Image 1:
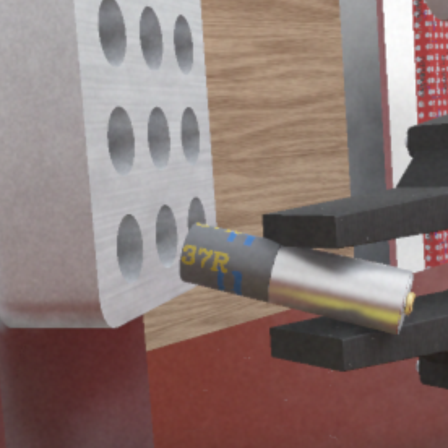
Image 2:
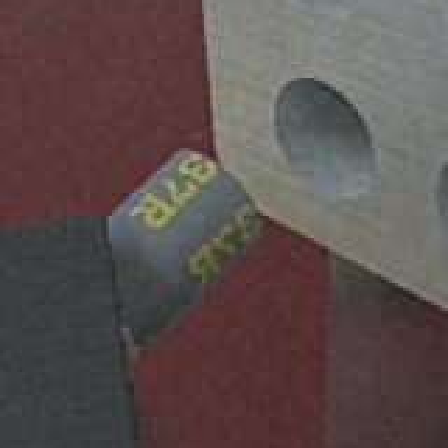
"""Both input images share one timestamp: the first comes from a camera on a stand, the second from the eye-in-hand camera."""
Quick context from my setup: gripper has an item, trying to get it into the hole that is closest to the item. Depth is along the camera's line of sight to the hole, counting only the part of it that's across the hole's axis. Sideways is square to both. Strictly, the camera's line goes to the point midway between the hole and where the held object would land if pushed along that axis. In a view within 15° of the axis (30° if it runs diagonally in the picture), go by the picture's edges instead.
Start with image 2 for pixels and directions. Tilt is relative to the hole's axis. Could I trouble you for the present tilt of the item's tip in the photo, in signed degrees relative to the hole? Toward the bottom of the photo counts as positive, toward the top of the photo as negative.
-11°

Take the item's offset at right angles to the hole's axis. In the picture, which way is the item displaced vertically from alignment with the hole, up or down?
Up

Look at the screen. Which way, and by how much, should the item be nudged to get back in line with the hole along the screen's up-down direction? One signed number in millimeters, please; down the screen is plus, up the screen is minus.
+1.3 mm

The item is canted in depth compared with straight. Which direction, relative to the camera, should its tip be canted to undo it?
Away from the camera

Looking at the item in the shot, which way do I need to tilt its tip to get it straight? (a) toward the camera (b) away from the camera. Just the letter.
b

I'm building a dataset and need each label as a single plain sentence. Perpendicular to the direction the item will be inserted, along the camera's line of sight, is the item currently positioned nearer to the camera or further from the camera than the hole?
It is positioned further from the camera.

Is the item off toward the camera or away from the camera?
away from the camera

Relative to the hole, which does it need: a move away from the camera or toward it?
toward
